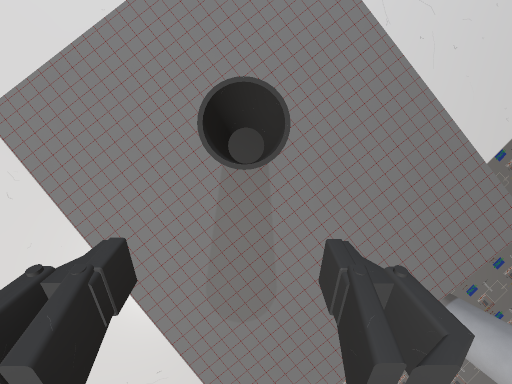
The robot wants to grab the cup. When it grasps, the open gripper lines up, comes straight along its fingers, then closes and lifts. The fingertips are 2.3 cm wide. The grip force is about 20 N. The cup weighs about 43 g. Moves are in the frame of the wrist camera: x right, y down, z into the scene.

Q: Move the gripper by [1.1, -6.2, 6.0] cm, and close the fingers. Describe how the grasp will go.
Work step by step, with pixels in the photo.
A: Open fingertips: [192, 148] and [313, 150]
Their height above the table: 6.5 cm
Way in: clear.
The fingers overlap it by 2.1 cm from their tips.
Width at the pads: 5.7 cm
Once gripped, the pads press on it about 5° from head-on.
Weight: about 43 g
Center of mass: [245, 137]
The pads can hold that.
Answer: It's held firmly, and lifts cleanly.
